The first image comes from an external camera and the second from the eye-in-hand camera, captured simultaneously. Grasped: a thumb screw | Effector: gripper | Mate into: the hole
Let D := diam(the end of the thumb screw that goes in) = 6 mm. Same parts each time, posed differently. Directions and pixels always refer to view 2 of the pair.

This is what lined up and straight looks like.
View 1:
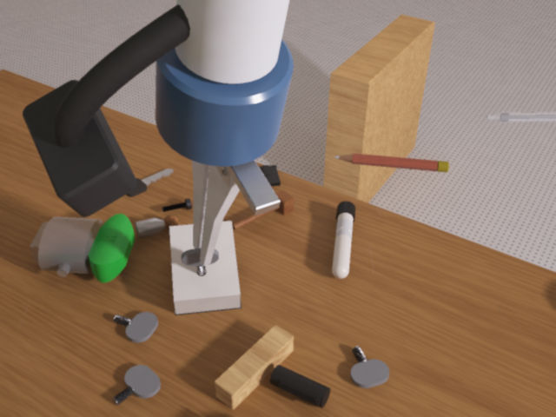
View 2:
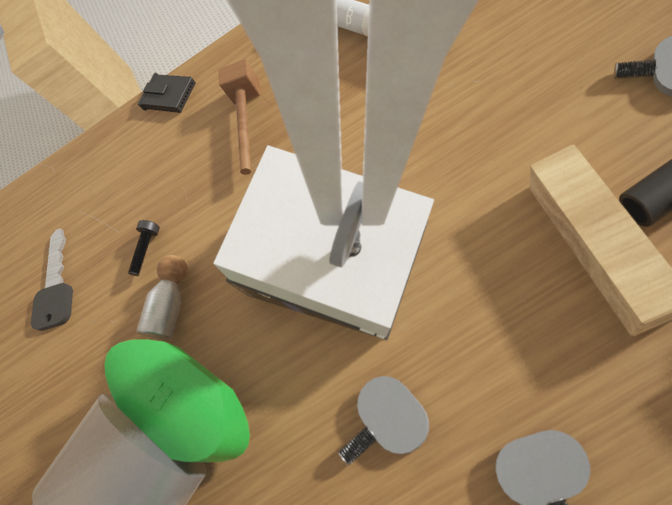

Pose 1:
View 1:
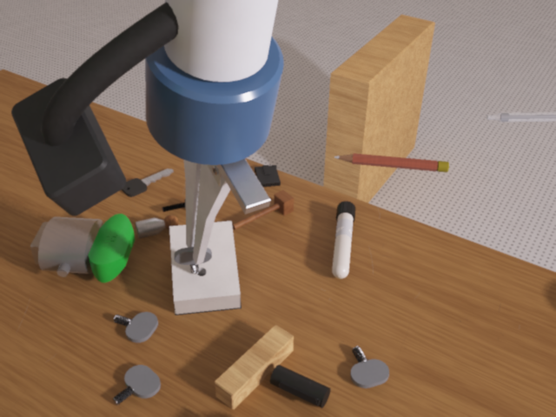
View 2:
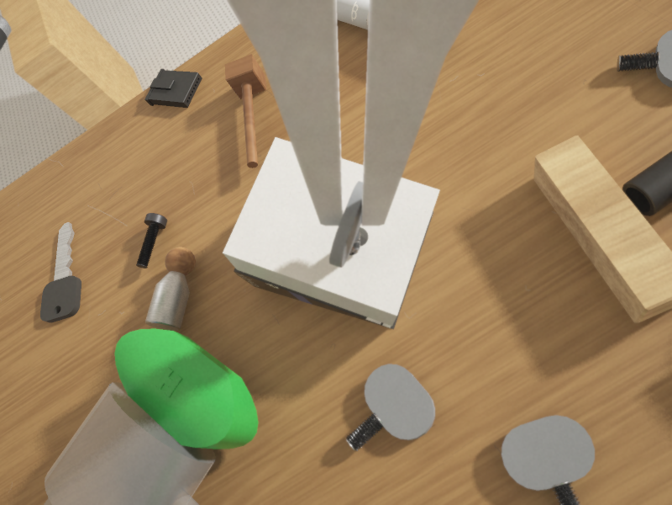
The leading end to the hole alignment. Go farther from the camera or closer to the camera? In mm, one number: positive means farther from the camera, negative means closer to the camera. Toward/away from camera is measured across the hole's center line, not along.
4.1
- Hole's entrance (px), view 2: (358,236)

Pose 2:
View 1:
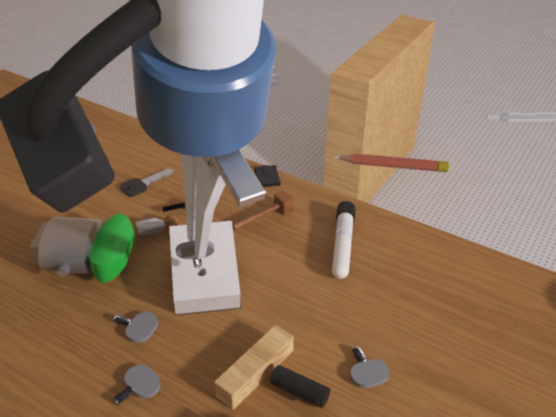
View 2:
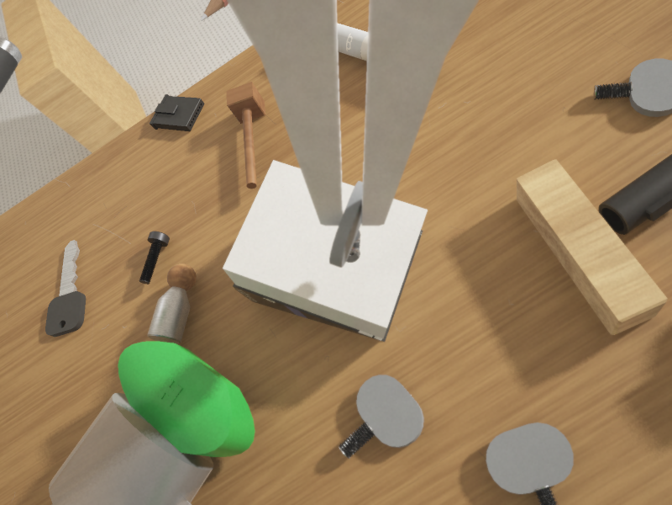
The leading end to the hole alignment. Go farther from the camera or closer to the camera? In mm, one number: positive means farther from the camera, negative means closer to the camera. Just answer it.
2.2
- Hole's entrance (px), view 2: (350,253)

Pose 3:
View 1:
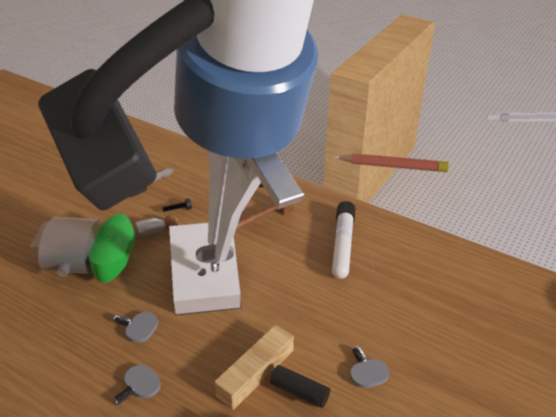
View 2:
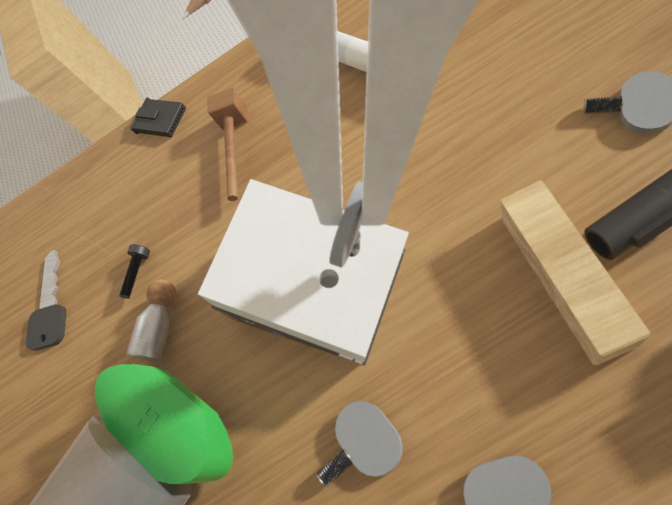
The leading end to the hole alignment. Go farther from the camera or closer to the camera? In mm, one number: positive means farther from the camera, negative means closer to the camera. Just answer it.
-6.6
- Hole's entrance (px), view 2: (328,278)
